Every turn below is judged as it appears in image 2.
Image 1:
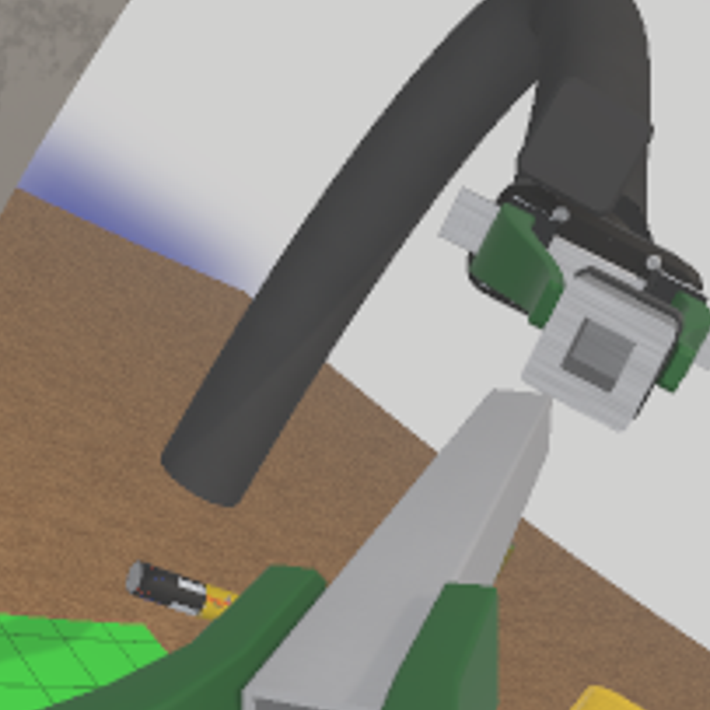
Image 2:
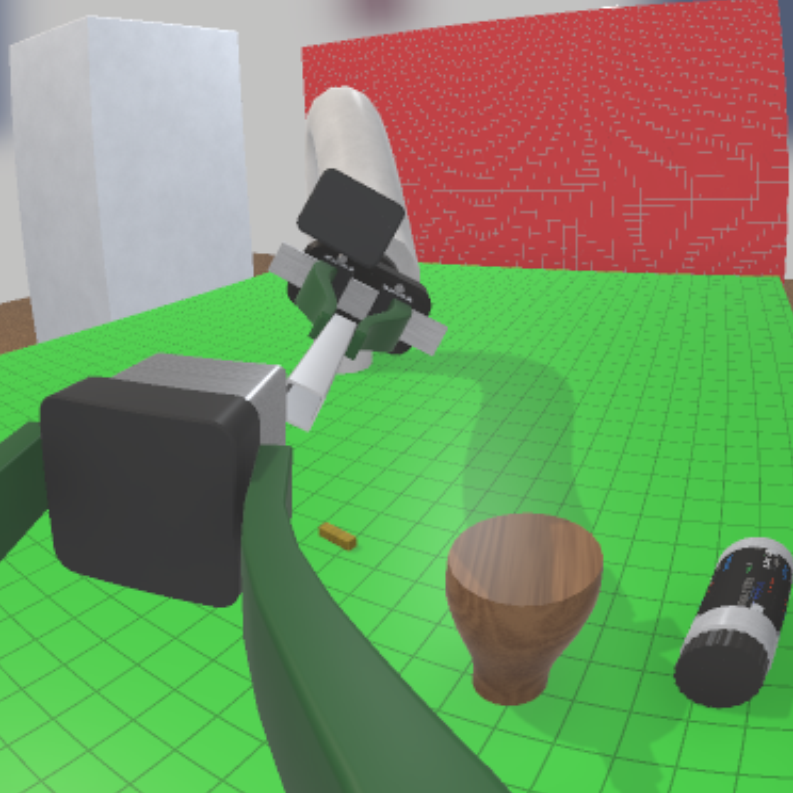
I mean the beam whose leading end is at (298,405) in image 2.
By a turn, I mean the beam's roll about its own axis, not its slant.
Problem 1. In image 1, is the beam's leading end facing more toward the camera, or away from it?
away
